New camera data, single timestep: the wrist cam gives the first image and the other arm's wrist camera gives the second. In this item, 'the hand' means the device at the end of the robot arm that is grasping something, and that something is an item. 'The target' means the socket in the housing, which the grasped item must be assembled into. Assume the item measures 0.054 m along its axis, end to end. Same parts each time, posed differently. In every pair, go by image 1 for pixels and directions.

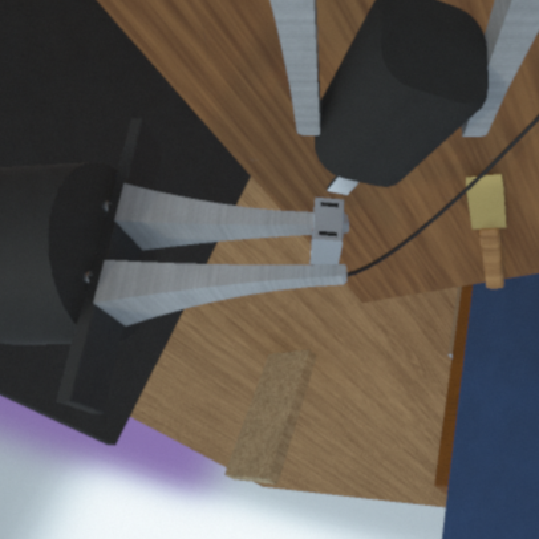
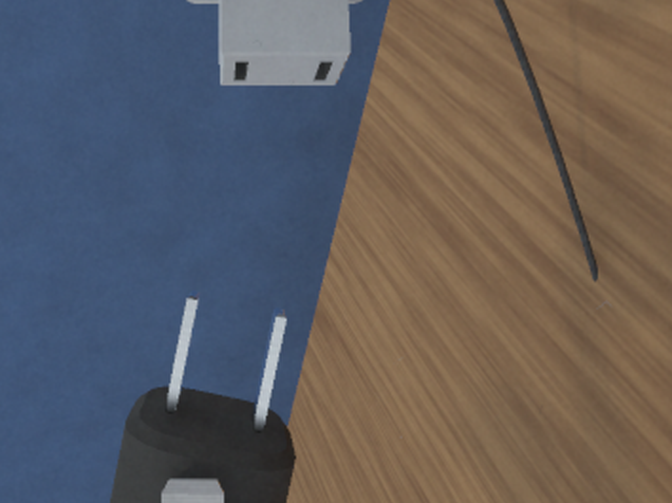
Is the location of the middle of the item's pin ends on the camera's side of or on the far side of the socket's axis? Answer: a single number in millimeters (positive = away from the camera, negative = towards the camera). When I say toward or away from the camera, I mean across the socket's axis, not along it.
-7
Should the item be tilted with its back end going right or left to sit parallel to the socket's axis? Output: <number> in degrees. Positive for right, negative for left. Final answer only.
-16
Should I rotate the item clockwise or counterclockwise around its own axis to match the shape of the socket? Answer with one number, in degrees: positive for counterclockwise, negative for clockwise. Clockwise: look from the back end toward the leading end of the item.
-1
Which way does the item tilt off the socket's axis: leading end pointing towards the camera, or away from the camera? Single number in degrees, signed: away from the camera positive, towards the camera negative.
10
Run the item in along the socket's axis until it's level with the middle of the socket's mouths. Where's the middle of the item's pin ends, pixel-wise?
(328, 235)
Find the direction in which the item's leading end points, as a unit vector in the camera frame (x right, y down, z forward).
[-0.34, 0.16, 0.93]

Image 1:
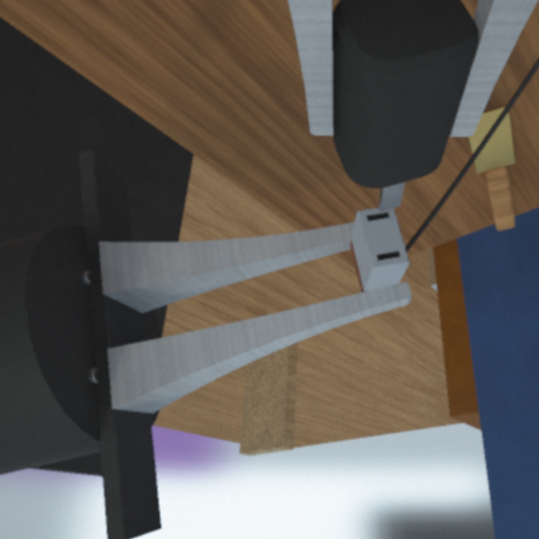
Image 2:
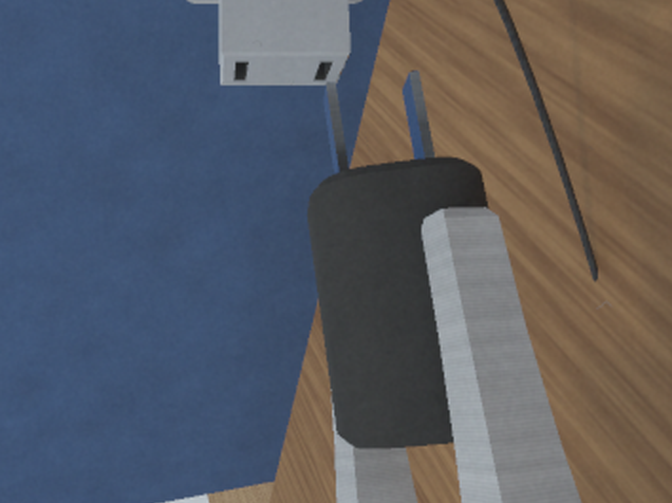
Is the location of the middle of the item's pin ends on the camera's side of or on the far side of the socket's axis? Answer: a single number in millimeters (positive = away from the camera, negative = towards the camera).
14
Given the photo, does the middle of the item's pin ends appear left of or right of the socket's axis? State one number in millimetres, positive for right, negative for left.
-5
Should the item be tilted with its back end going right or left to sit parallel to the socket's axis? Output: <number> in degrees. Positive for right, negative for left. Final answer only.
5
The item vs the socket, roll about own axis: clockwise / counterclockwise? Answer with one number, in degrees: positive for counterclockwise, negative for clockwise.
6
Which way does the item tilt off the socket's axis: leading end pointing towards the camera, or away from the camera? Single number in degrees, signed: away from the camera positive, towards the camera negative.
-3
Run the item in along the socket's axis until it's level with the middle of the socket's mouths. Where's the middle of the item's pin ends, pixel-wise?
(380, 192)
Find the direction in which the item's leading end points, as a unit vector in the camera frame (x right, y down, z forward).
[0.01, 0.38, 0.93]

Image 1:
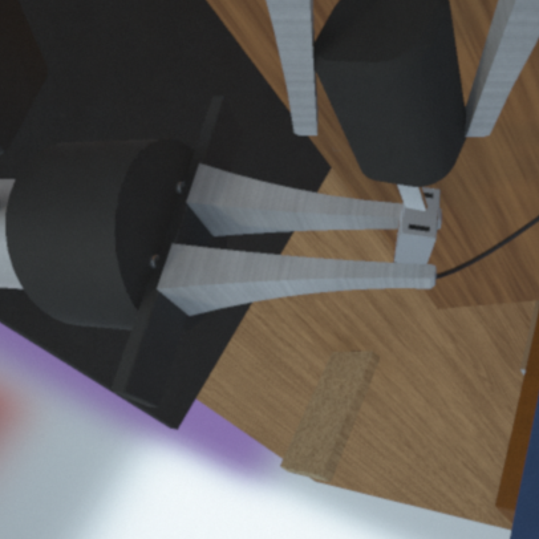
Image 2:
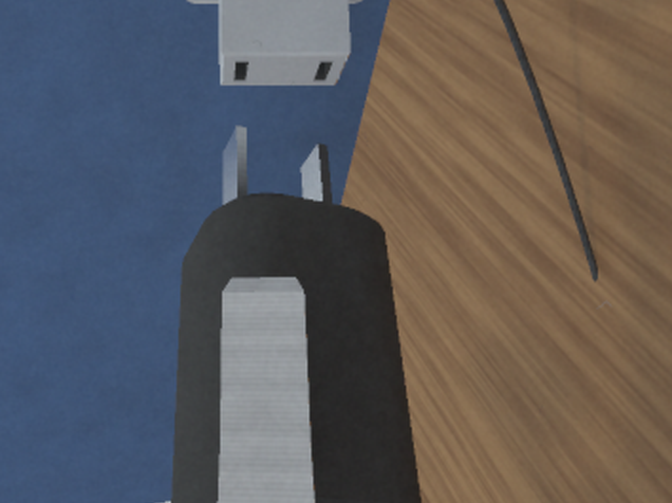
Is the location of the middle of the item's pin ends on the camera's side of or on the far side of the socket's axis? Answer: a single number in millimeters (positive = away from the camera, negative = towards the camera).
-2
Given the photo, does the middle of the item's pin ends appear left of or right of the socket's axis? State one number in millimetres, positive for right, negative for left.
-1
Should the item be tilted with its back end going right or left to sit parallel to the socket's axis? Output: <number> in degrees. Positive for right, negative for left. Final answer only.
20
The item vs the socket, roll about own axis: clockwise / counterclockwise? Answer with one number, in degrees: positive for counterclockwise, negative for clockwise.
-16
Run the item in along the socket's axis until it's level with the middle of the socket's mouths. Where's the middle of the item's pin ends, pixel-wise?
(418, 214)
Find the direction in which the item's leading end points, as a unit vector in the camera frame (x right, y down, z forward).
[0.35, 0.39, 0.86]

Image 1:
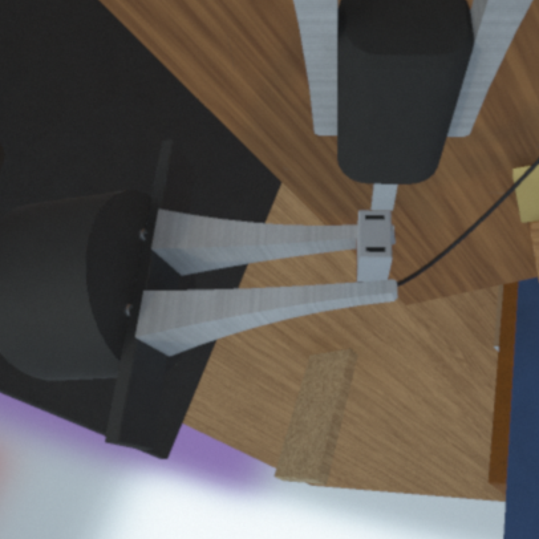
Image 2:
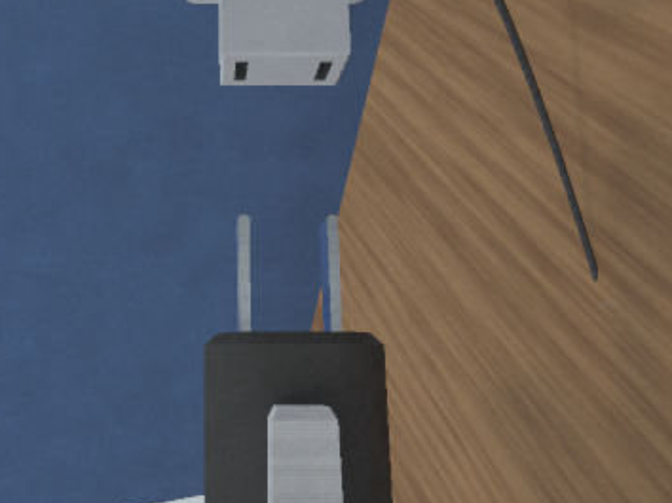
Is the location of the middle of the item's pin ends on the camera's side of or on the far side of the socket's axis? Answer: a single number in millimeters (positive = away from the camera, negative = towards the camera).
0
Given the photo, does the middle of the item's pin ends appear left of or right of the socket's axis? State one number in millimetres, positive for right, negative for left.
0
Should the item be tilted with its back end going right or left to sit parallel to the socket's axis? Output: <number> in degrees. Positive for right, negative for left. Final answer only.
0
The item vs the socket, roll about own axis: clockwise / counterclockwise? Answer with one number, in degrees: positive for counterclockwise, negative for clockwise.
0
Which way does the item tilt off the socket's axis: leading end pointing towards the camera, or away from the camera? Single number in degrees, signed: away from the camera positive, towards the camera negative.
0
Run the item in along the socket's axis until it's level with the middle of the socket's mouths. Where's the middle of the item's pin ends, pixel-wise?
(375, 233)
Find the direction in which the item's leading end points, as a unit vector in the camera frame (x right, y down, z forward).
[0.01, 0.38, 0.93]
